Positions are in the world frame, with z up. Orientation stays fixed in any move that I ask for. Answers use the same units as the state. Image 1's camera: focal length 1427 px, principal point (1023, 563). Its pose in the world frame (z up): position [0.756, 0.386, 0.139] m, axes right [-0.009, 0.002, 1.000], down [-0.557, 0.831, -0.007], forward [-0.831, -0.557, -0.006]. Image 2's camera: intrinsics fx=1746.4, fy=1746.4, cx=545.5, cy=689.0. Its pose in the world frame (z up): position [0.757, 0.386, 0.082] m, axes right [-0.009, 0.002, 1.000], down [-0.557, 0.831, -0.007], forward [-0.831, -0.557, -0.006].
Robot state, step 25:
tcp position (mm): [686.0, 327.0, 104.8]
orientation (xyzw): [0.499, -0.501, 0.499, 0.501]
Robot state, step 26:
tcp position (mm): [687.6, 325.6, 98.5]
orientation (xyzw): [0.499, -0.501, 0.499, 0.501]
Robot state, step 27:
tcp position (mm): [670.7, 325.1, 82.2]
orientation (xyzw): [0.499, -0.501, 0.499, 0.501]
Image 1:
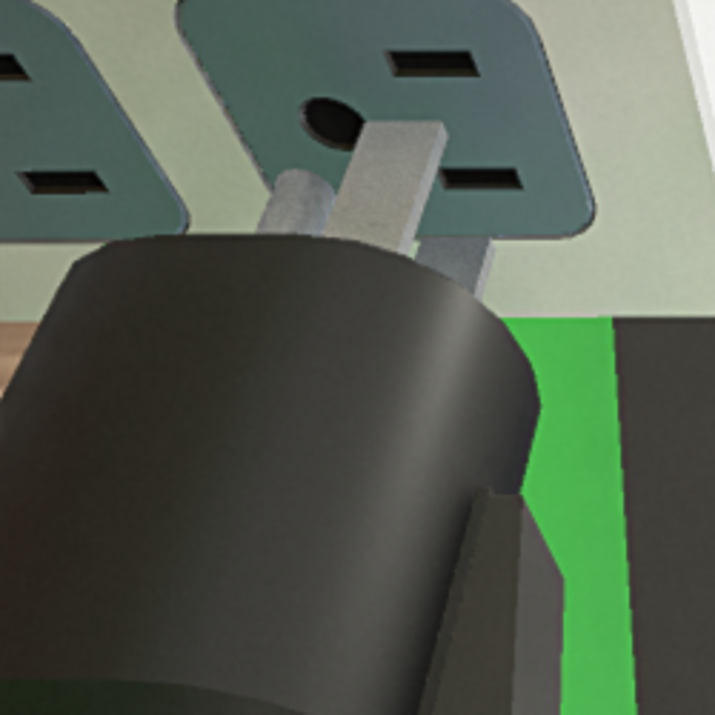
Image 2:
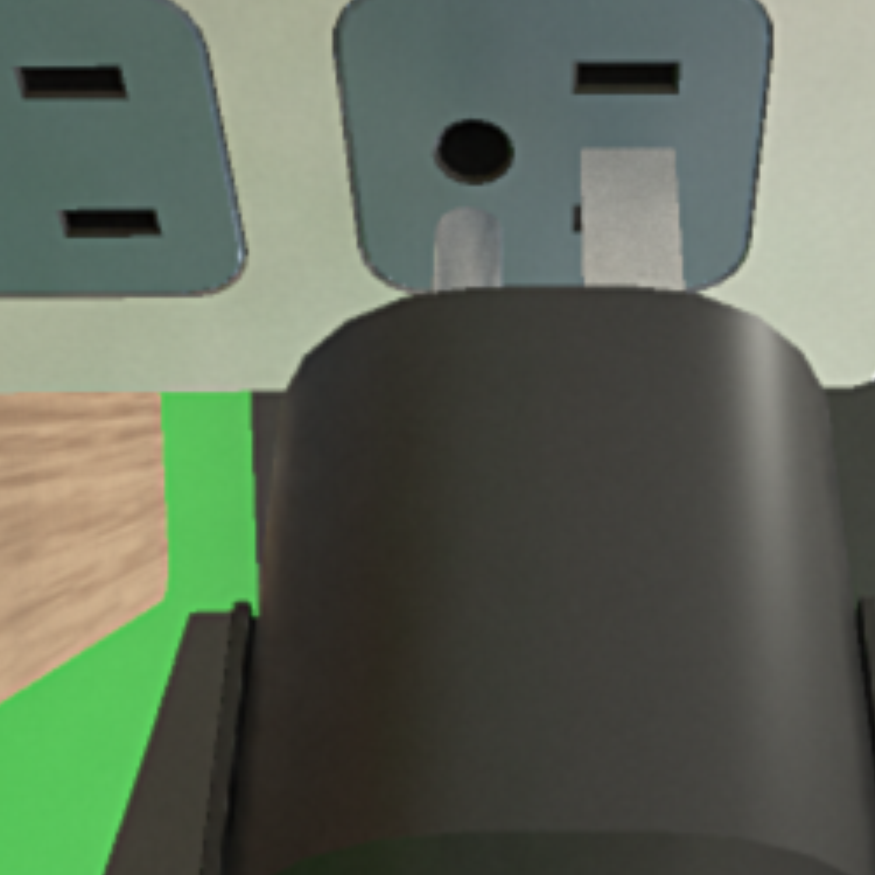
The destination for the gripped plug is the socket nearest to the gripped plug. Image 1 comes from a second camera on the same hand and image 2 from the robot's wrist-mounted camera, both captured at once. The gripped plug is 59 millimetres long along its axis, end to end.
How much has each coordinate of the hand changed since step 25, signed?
[-15.3, -1.9, -22.6]
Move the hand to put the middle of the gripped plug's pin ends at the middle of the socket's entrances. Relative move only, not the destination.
[0.1, -8.0, 0.1]
